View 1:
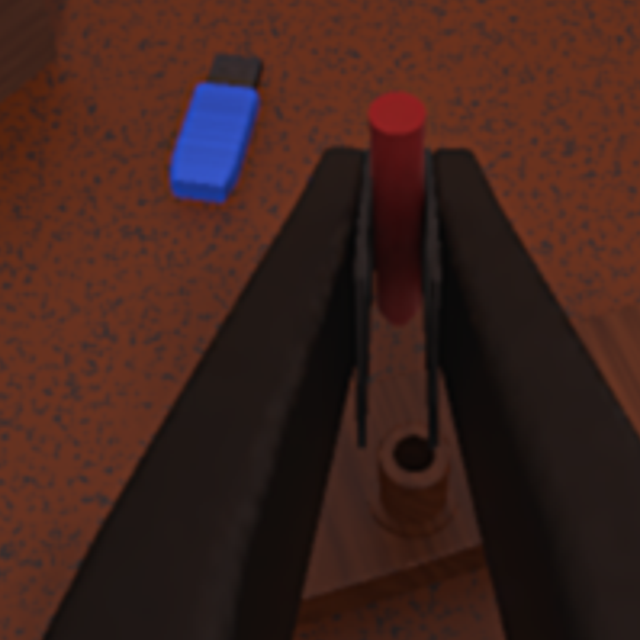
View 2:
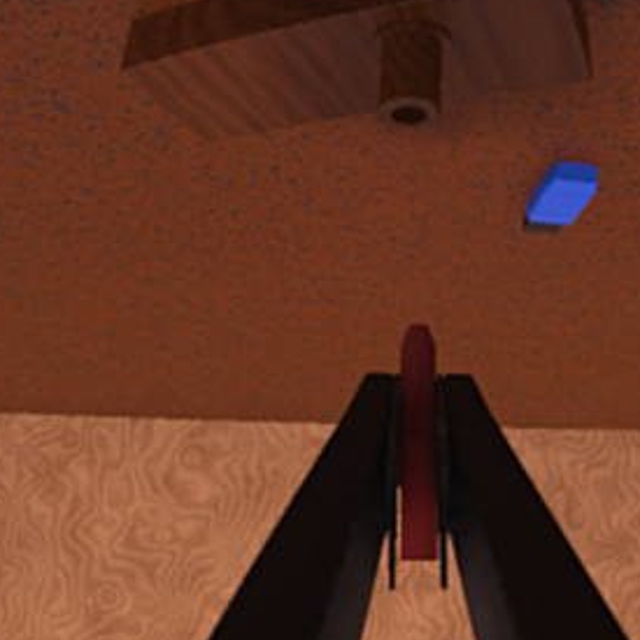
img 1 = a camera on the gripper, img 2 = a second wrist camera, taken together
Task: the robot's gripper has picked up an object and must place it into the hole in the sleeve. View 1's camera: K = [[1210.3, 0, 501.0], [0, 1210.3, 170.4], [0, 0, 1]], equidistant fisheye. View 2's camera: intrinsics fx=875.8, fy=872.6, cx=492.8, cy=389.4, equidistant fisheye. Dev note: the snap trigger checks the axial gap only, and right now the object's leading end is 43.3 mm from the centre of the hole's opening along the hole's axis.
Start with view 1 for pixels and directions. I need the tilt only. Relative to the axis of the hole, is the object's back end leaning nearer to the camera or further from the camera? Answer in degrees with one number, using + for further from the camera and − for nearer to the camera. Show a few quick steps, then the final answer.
If it were straight, the object would be seen about 32° from end-on
It's seen about 33° from end-on
Its back end leans 33 - 32 = 1° further from the camera, so its leading end points nearer to the camera
Answer: 1
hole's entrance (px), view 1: [414, 453]
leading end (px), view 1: [398, 315]
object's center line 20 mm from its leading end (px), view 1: [397, 228]
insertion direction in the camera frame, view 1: [-0.07, 0.63, 0.77]
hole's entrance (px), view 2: [409, 115]
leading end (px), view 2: [418, 326]
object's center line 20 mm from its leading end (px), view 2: [418, 437]
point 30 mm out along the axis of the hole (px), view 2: [404, 256]
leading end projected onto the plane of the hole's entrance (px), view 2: [422, 116]
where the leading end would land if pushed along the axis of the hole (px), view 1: [398, 452]
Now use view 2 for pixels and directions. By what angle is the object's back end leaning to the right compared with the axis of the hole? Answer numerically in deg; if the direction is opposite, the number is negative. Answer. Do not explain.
1
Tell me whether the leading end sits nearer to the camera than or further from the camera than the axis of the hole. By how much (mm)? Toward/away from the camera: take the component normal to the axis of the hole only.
0.3 mm further
